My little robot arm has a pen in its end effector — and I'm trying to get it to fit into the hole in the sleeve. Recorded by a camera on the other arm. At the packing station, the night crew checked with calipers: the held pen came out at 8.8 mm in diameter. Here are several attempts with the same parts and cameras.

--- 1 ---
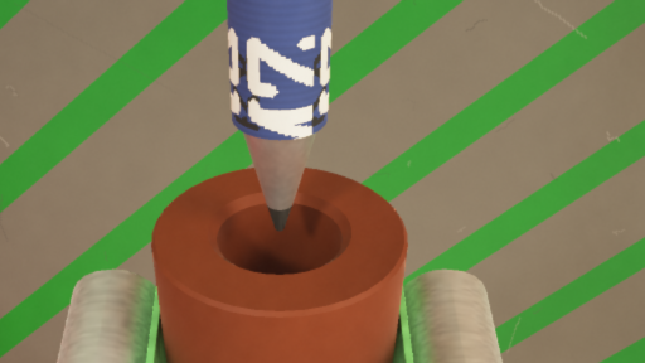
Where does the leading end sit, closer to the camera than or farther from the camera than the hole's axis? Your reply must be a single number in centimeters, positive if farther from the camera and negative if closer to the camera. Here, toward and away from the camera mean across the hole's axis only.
0.00
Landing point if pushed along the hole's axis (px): (279, 229)
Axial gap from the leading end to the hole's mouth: 0.02 cm

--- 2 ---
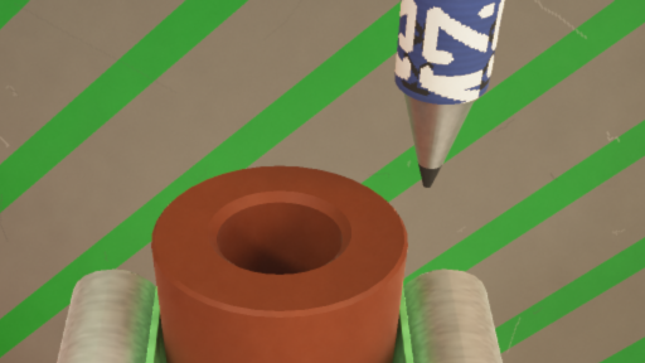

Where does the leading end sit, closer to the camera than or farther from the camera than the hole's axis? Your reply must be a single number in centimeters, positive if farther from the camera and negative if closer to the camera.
0.72
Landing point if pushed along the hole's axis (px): (424, 200)
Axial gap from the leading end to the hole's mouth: 0.19 cm

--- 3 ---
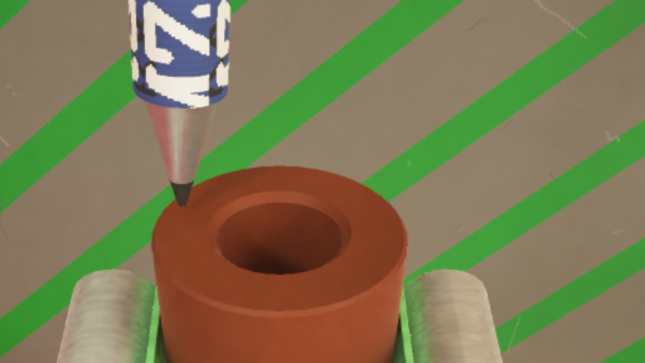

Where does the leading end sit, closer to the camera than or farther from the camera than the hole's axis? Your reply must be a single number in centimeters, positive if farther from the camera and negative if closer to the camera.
0.33
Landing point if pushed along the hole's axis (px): (183, 215)
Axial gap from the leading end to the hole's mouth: 0.14 cm
